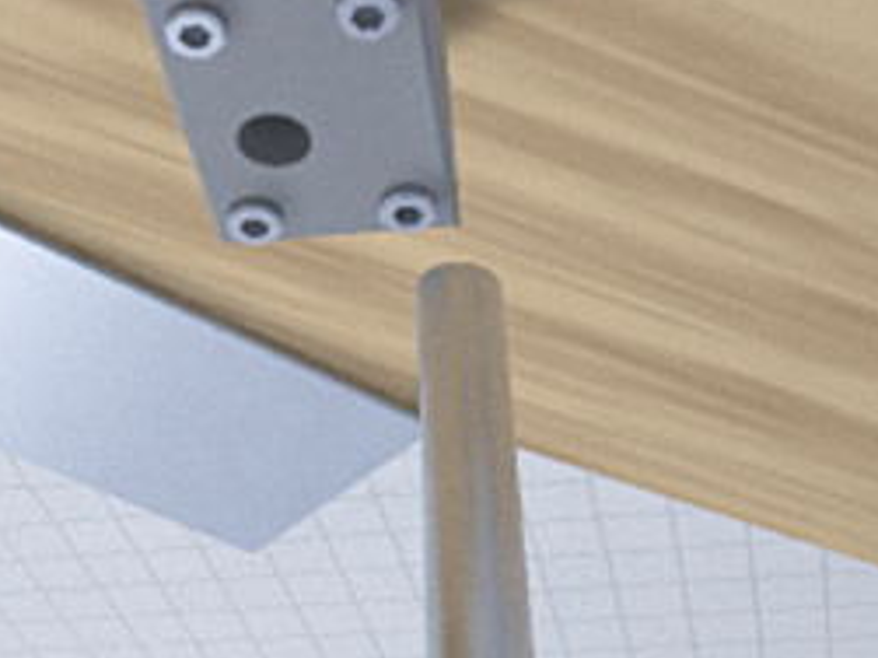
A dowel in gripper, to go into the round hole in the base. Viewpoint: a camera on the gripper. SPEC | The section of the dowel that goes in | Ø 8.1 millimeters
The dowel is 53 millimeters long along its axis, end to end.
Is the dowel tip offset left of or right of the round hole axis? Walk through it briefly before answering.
Tip at (459, 288), round hole at (274, 140)
Gap along the axis ≈ 19.3 mm
Pushed straight in, it lands at (447, 140)
Its miss has a component of 173.7 px right
Scale that way ≈ 9.13 px/mm
Offset = 173.7 / 9.13 = 19.0 mm
So: Right

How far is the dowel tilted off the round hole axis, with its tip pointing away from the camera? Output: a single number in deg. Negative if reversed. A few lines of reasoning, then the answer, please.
If it were straight, the dowel would be seen about 53° from end-on
It's seen about 53° from end-on
Its tail end leans 53 - 53 = 0°
So: 0
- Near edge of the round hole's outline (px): (272, 113)
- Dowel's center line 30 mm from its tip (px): (477, 617)
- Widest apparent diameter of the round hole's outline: 76 px
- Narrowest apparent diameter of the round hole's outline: 53 px
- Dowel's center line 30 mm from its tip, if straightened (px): (485, 616)
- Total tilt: 1 deg
